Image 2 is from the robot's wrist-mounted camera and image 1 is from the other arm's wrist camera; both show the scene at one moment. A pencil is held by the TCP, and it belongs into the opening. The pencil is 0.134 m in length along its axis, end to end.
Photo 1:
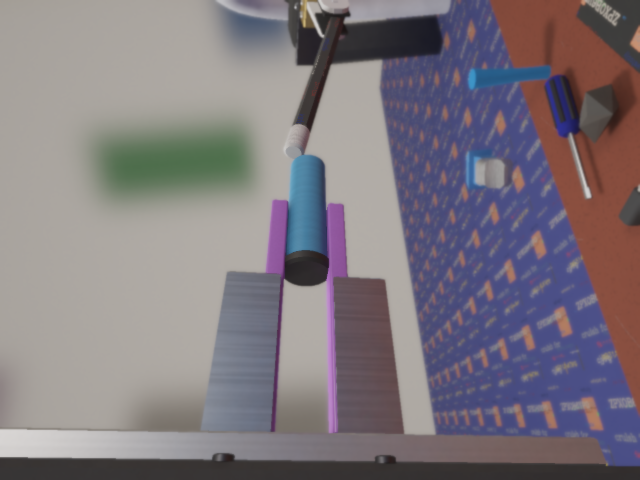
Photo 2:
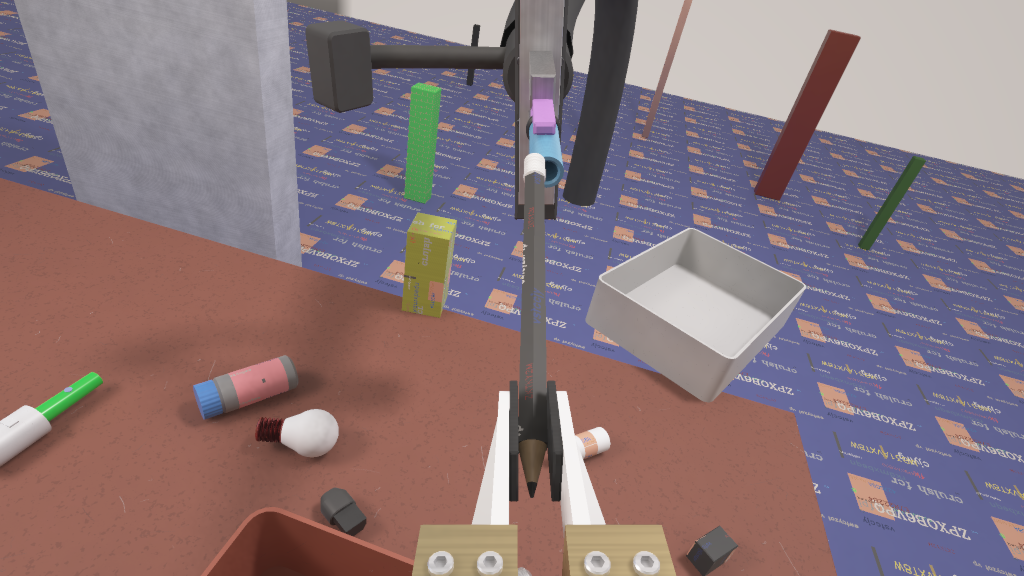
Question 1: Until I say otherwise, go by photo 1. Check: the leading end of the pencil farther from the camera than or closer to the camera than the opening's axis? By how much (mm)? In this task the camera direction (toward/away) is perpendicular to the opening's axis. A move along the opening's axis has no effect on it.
5.4 mm closer
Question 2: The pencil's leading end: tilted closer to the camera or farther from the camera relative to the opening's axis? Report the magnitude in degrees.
1° farther
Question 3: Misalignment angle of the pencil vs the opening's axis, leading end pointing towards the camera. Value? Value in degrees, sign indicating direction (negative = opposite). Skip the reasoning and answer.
-1
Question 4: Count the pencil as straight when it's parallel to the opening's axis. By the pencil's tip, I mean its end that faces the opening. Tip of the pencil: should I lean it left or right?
Right.
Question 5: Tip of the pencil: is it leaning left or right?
Left.
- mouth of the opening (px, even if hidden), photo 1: [308, 168]
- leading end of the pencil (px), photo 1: [293, 152]
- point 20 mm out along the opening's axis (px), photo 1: [308, 136]
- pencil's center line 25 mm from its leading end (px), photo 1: [306, 114]
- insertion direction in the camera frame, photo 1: [0.01, 0.79, -0.62]
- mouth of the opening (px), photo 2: [546, 172]
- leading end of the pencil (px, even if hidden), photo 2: [534, 160]
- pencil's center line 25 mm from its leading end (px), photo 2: [534, 199]
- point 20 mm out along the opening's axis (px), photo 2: [548, 195]
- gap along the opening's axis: 2.3 mm
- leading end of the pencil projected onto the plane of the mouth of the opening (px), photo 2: [534, 158]
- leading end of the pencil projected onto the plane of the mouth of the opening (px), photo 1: [293, 156]
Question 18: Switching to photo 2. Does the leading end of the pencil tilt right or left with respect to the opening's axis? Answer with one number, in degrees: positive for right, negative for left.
+2
